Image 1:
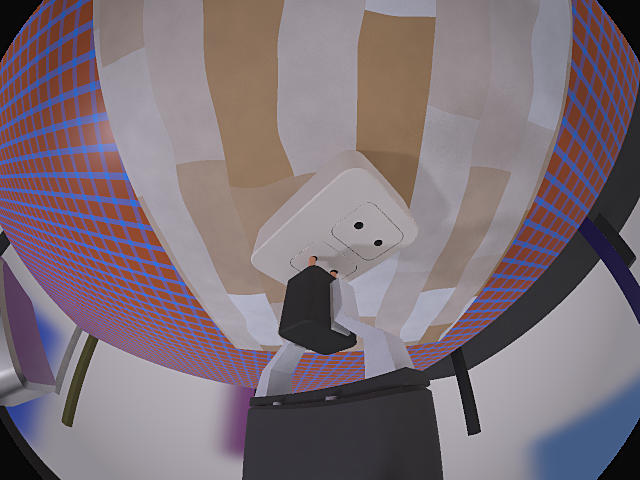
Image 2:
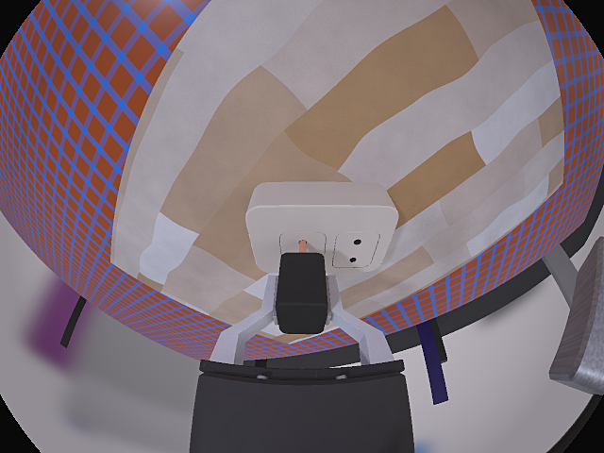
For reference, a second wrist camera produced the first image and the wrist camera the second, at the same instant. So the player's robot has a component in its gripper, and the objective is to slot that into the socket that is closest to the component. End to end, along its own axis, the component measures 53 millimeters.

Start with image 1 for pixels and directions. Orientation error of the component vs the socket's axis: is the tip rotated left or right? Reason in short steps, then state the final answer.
Tip at (323, 266)
50 mm back along its center line: (318, 335)
If it were straight, that would be at (323, 337)
The difference has a component of 5.3 px left
At about 1.95 px/mm, that's 5.3 / 1.95 = 2.7 mm
Its back end leans asin(2.7 / 50) = 3° that way, so its tip points right
Answer: Right

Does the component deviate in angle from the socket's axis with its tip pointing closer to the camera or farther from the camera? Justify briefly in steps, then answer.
If it were straight, the component would be seen about 48° from end-on
It's seen about 46° from end-on
Its back end leans 48 - 46 = 2° closer to the camera, so its tip points farther from the camera
Answer: Farther

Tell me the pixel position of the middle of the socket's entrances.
(324, 265)

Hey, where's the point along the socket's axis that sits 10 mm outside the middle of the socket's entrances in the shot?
(324, 277)

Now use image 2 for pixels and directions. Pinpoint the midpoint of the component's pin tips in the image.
(302, 252)

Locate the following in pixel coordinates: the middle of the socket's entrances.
(302, 252)

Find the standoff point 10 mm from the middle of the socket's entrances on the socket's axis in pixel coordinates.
(302, 263)

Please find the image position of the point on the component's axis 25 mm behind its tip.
(302, 280)

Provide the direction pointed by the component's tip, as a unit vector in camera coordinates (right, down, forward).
[0.01, -0.62, 0.79]

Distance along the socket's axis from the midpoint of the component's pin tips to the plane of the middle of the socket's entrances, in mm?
0.8 mm

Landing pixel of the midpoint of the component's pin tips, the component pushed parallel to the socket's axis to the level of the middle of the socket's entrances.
(302, 251)

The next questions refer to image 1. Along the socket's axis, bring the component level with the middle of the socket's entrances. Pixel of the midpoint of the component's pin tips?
(323, 265)
